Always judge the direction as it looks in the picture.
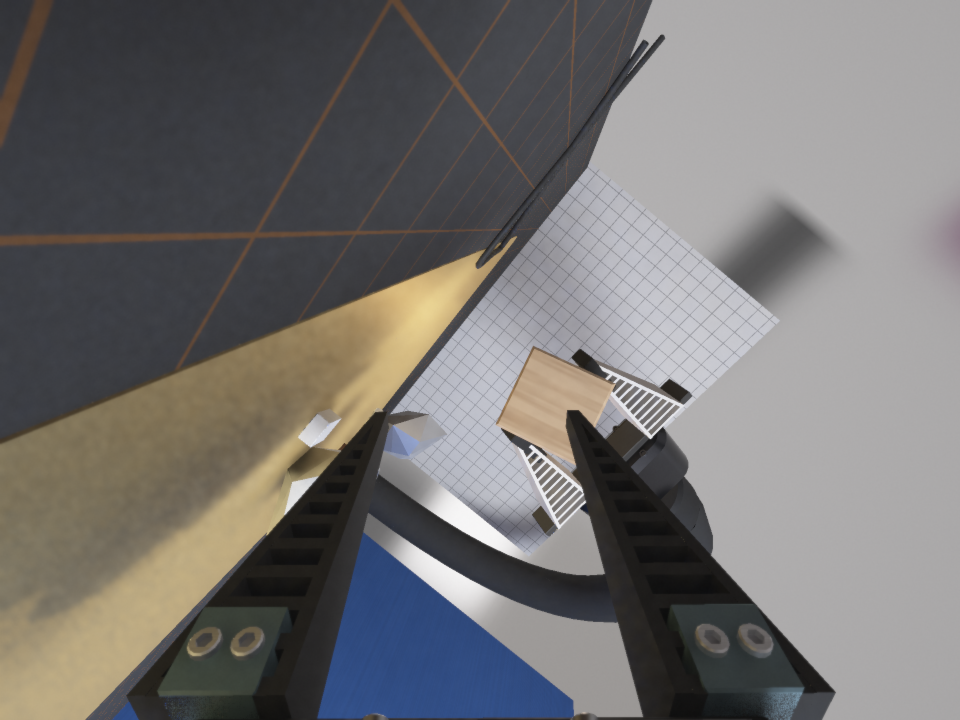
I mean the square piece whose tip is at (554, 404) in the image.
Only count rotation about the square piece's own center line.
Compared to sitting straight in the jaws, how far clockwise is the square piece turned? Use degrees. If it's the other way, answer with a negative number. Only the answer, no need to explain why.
-19
